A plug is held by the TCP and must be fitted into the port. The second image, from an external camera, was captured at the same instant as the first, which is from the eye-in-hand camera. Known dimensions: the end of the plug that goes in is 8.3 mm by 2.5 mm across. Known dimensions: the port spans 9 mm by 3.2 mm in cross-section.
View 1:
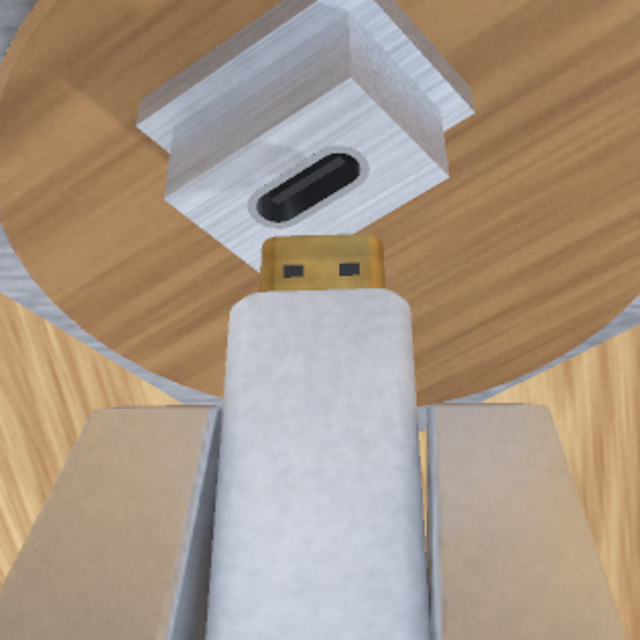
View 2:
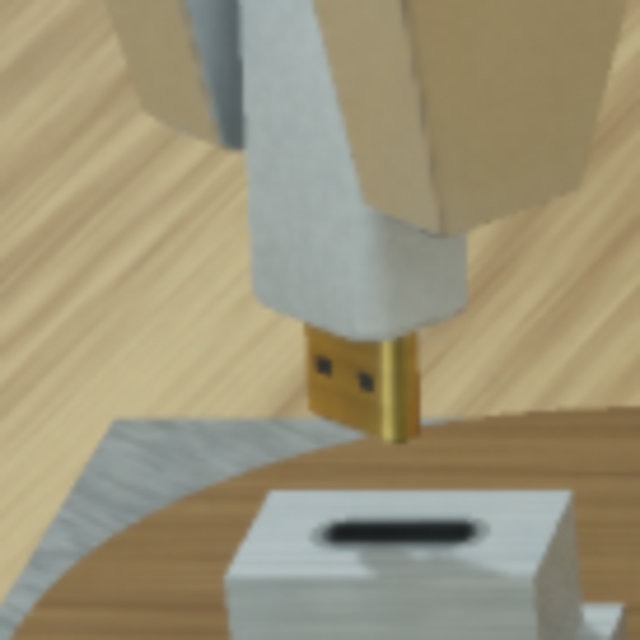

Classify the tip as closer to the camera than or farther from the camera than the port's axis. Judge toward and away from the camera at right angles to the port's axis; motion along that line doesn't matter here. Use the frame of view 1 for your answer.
Closer

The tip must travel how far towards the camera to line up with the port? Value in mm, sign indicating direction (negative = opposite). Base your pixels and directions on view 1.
-0.9

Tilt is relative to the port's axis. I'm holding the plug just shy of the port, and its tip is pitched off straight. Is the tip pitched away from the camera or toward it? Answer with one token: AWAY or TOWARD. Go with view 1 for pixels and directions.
TOWARD

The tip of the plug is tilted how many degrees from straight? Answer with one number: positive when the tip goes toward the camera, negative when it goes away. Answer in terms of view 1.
+4°

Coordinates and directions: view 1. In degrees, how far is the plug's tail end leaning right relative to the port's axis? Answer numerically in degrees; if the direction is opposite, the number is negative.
-1

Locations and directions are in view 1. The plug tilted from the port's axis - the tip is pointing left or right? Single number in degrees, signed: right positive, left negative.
+1

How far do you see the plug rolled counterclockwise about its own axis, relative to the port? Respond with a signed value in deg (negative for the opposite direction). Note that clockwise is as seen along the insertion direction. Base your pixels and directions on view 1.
-37
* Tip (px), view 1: [322, 244]
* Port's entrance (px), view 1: [307, 188]
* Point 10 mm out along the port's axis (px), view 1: [307, 289]
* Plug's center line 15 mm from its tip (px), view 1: [322, 435]
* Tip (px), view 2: [364, 424]
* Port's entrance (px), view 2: [399, 533]
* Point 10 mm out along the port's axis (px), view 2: [383, 369]
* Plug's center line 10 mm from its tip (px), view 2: [358, 255]
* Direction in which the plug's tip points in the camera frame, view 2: [0.00, 0.94, 0.33]
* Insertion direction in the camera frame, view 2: [0.05, 0.93, 0.37]
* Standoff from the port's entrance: 6.7 mm
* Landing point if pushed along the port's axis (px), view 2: [375, 534]
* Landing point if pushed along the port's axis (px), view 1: [322, 178]

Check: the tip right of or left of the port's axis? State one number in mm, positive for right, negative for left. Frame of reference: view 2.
-1.4
